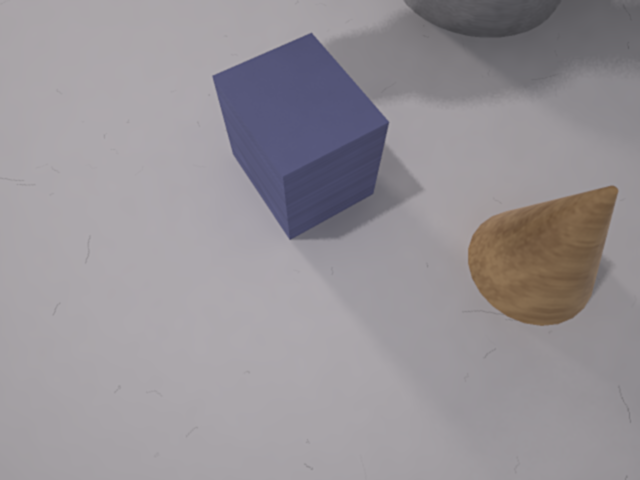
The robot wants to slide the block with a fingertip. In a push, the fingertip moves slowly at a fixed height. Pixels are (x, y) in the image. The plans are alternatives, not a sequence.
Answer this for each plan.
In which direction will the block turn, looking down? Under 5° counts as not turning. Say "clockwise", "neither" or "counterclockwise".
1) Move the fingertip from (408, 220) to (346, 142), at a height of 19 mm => counterclockwise
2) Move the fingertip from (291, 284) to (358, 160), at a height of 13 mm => counterclockwise
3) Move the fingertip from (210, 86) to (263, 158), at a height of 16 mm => counterclockwise
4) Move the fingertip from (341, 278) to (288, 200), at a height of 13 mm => clockwise
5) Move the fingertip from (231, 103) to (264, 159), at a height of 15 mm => counterclockwise
